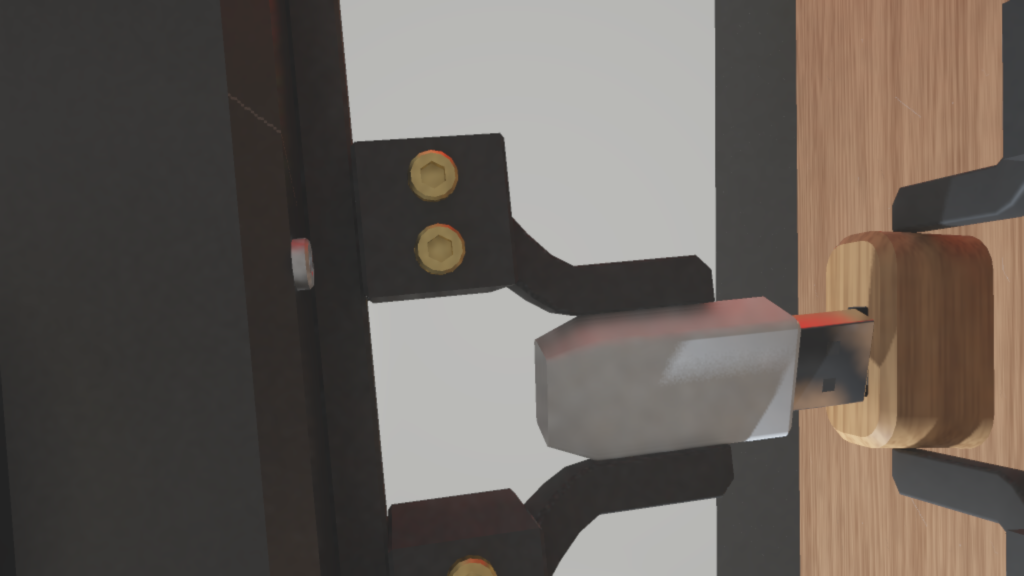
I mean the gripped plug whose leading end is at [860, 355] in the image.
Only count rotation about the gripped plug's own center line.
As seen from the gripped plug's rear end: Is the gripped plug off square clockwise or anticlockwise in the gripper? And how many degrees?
22° clockwise
